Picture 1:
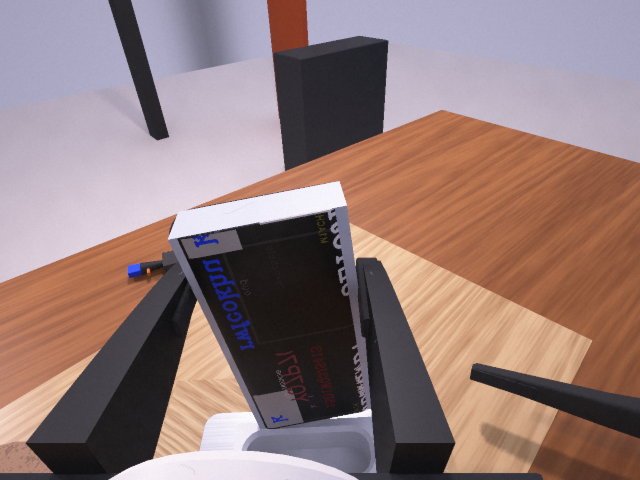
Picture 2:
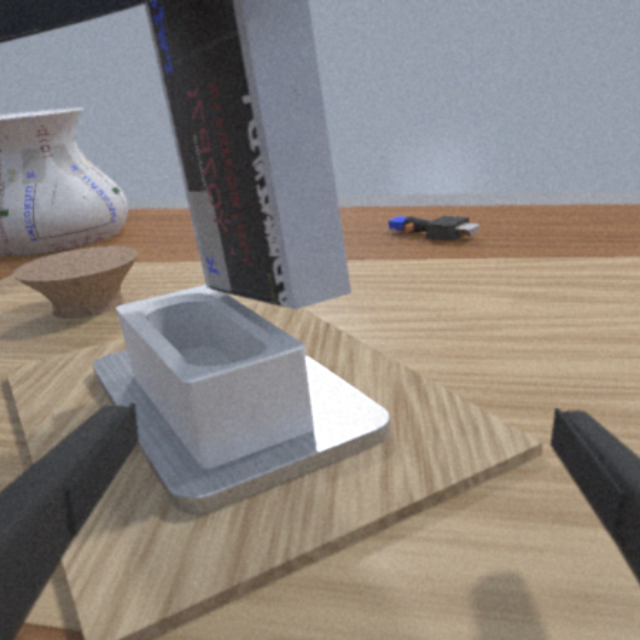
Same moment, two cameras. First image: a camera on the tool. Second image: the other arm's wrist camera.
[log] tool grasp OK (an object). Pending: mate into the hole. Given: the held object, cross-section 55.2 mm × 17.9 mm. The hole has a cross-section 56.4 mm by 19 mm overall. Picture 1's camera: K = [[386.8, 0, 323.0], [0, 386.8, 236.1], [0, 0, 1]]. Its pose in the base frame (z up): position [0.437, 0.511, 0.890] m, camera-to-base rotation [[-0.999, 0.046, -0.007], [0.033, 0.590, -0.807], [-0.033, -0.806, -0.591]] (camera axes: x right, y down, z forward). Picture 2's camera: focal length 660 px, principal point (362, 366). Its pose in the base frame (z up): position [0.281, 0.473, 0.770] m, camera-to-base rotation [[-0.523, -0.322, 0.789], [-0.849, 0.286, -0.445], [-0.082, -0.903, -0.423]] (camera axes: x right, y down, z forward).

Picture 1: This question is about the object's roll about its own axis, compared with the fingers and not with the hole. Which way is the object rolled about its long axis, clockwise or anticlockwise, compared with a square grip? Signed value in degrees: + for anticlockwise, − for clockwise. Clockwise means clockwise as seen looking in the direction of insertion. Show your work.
Across its bottom, its midline runs from (258, 414) to (371, 392)
Square in the fingers, that would run from (259, 408) to (372, 398)
So it's rolled about 6° anticlockwise
Answer: 6
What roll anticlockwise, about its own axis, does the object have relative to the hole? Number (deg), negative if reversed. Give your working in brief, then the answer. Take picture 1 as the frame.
Across its bottom, its midline runs from (258, 414) to (371, 392)
Matched to the hole, that would run from (259, 409) to (372, 396)
So it's rolled about 4° anticlockwise
Answer: 4
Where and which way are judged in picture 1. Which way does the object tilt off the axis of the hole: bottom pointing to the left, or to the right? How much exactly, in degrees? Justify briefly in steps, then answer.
Bottom at (315, 403)
50 mm back along its center line: (294, 335)
If it were straight, that would be at (309, 335)
The difference has a component of 14.8 px to the left
At about 2.48 px/mm, that's 14.8 / 2.48 = 6.0 mm
Its rear end leans asin(6.0 / 50) = 7° that way, so its bottom points to the right
Answer: Right, 7 degrees
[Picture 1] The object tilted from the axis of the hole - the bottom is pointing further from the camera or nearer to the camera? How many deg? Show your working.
If it were straight, the object would be seen about 31° from end-on
It's seen about 32° from end-on
Its rear end leans 32 - 31 = 1° further from the camera, so its bottom points nearer to the camera
Answer: Nearer, 1 degree
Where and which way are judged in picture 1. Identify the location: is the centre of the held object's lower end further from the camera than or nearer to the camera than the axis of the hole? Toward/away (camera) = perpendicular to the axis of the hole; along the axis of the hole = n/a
Further
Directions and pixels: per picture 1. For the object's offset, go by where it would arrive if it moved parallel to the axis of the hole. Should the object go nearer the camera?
Yes
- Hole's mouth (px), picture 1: (307, 452)
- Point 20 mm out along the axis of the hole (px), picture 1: (304, 429)
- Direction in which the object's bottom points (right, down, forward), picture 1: [0.15, 0.80, 0.58]
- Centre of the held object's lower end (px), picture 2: (271, 290)
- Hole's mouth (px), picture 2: (200, 324)
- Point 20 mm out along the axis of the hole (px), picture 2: (185, 251)
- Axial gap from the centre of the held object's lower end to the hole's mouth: 5.8 mm
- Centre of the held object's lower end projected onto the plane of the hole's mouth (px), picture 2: (274, 310)
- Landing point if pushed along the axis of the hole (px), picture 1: (315, 409)
